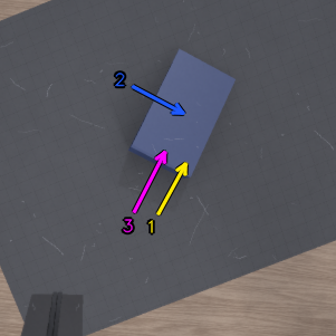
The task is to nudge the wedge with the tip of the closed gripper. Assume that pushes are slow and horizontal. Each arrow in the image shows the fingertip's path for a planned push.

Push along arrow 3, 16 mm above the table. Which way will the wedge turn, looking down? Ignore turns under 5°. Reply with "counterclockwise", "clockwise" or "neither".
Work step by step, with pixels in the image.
The push goes from (134, 211) to (164, 152).
In the image, it goes mostly up.
The center of mass is at (176, 126).
The push's line passes through the center of mass.
Pushing up, through the center of mass, slides it with almost no turn.
Answer: neither
